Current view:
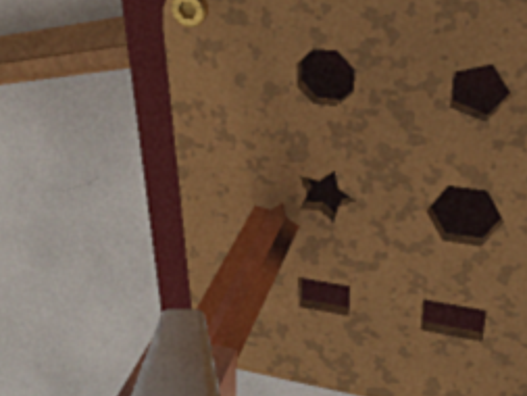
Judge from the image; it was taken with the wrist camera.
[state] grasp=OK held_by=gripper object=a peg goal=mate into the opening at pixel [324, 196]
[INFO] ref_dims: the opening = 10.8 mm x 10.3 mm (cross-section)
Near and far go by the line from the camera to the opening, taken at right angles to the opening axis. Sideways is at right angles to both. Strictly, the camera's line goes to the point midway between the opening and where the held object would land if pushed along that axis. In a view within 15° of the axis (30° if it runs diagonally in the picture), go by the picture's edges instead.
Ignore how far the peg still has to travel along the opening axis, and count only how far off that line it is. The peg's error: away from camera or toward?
Away from the camera.
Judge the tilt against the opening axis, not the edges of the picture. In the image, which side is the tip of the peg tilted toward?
Left
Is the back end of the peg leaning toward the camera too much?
Yes
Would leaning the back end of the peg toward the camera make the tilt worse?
Yes
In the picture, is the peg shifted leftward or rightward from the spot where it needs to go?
It's shifted leftward.
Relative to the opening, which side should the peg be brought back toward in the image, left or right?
Right
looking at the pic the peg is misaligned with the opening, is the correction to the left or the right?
to the right
